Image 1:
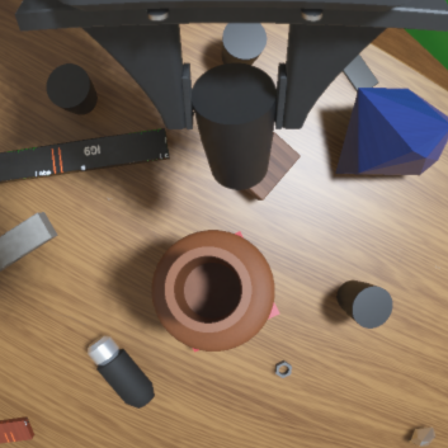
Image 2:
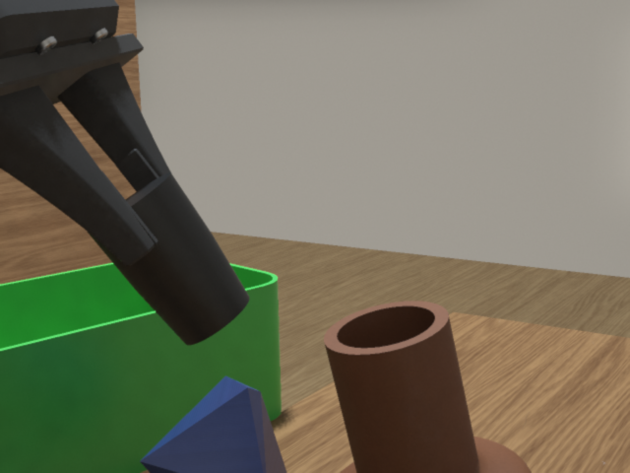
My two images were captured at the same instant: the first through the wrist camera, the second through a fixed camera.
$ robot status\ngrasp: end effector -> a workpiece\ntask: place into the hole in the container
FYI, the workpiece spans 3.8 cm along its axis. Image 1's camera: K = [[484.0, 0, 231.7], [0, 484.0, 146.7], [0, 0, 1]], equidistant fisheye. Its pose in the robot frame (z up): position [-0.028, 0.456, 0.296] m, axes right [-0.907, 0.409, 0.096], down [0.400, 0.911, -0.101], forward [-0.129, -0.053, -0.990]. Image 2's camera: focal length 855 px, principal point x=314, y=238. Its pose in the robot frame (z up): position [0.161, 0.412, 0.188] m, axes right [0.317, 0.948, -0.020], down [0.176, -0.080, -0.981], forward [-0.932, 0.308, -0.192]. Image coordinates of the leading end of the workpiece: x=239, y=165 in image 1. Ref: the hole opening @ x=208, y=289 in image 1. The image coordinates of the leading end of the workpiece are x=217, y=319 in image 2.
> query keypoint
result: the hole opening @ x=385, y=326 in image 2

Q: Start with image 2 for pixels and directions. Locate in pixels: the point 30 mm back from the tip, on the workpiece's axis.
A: x=147, y=226
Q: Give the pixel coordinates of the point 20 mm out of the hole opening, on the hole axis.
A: x=367, y=248
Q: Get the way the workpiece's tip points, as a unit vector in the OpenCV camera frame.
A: [0.55, 0.80, 0.24]
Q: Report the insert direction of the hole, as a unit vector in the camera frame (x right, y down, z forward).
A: [0.23, 0.94, 0.26]
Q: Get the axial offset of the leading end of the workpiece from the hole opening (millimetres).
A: 6 mm
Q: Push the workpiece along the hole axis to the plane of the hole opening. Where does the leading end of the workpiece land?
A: x=222, y=339
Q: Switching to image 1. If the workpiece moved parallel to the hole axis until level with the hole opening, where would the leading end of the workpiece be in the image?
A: x=239, y=169
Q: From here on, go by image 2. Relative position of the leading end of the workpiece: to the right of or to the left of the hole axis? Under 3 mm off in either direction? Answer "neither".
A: Left
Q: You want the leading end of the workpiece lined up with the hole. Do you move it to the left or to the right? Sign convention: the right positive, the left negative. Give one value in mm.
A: 40
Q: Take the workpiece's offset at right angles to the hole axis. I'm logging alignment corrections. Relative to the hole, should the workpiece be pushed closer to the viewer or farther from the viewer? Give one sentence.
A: It should be pushed closer to the viewer.
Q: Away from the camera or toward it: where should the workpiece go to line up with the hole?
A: Toward it
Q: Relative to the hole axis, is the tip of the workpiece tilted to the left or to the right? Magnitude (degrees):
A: Right, 20°
